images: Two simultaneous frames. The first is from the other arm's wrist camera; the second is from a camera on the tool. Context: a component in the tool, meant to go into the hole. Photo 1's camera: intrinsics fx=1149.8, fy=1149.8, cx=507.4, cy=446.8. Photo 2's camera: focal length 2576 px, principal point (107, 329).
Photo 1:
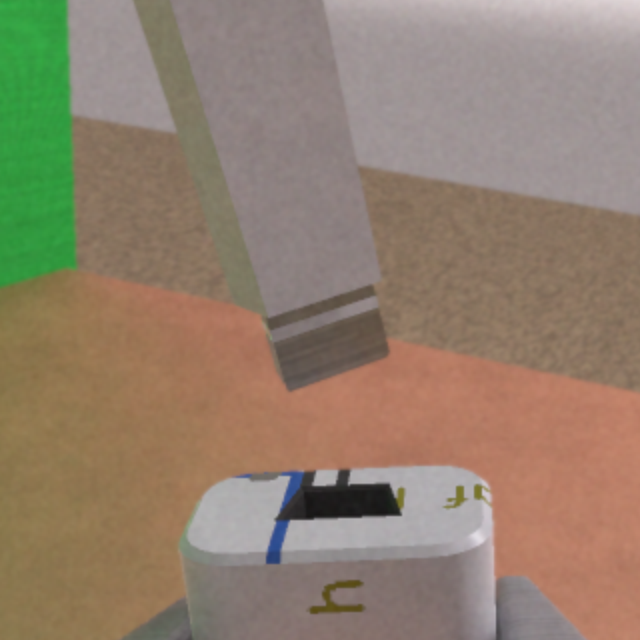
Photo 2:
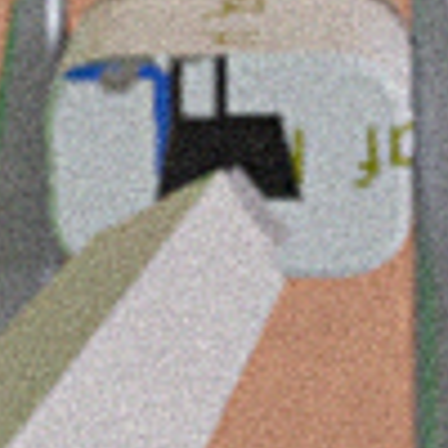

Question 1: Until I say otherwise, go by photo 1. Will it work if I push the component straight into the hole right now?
No. Tilt the component's back end 9.6° right and 3.0° to the near side, pivoting on its leading end. Turn it 29.0° clockwise, as seen from its back end. Then guide it straight in.
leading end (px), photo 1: (327, 368)
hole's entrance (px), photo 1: (341, 501)
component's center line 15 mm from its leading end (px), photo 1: (270, 158)
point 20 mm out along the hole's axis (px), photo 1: (317, 237)
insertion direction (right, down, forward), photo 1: [0.03, 0.92, 0.39]
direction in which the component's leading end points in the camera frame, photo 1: [0.20, 0.91, 0.36]
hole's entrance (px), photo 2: (227, 157)
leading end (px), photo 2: (213, 222)
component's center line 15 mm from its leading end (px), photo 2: (146, 318)
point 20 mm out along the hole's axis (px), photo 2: (204, 285)
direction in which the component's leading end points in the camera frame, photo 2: [0.27, -0.38, 0.89]
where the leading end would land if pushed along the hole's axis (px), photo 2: (225, 158)
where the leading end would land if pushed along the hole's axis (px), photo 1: (339, 501)
